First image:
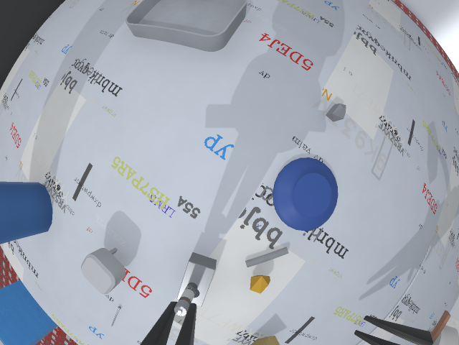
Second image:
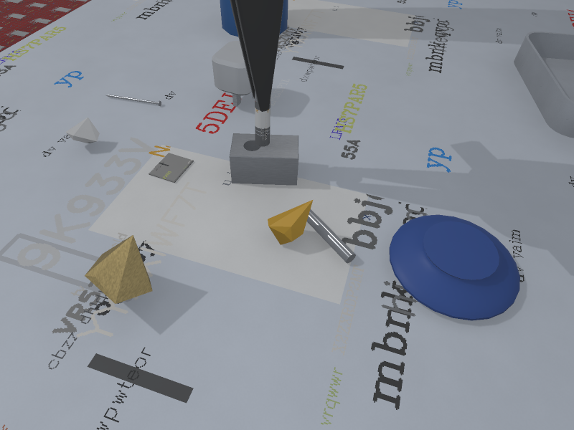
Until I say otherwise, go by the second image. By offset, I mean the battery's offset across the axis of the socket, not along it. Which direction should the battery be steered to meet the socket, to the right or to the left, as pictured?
It should be steered to the left.

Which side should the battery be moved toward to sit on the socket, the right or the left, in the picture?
left

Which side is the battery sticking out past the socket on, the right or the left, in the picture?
right

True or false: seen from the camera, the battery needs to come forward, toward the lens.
True

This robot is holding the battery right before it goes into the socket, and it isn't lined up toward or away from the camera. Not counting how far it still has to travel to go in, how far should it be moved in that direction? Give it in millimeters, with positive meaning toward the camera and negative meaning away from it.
+2.4 mm

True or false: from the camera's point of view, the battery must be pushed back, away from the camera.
False

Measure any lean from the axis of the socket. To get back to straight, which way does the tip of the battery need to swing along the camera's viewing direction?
Away from the camera

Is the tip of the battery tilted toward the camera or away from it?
toward
